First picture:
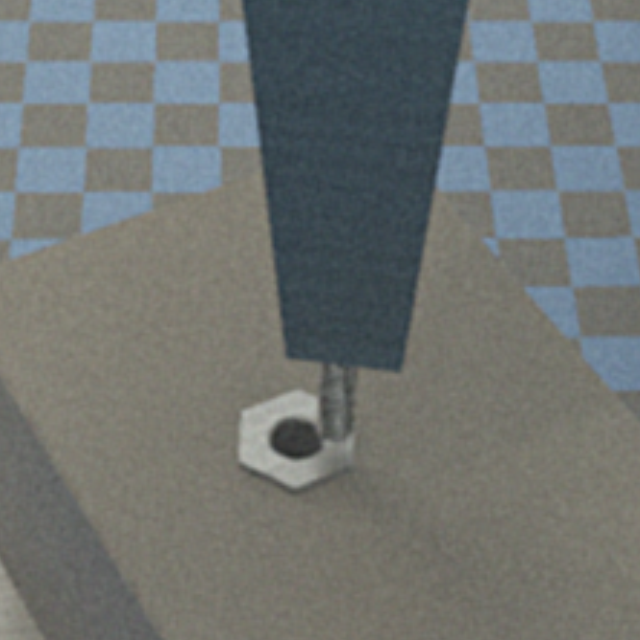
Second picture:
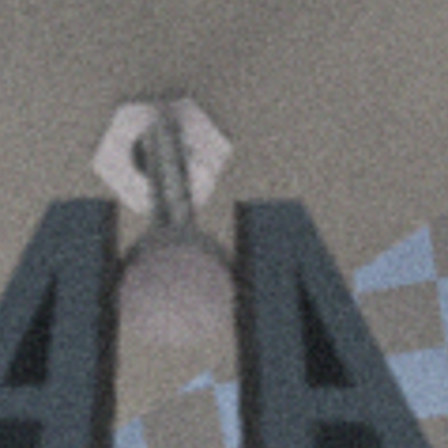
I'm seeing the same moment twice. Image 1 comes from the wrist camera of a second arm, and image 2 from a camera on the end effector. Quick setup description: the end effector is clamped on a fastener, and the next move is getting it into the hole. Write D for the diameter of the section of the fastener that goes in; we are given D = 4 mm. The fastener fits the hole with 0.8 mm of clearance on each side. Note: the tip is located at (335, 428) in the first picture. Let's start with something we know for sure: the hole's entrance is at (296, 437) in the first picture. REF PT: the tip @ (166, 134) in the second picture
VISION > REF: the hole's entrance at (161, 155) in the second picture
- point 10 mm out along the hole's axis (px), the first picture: (298, 371)
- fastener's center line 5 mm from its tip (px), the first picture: (336, 395)
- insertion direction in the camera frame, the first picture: [-0.03, 0.63, 0.78]
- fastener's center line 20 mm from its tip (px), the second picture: (175, 271)
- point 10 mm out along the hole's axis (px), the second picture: (165, 220)
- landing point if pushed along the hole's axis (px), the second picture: (165, 118)
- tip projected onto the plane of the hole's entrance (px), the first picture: (334, 444)
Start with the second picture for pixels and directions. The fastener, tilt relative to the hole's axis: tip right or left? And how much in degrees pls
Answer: 0°
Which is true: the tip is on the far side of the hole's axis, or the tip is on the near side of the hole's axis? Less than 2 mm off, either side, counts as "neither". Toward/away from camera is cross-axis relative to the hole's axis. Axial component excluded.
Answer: near side
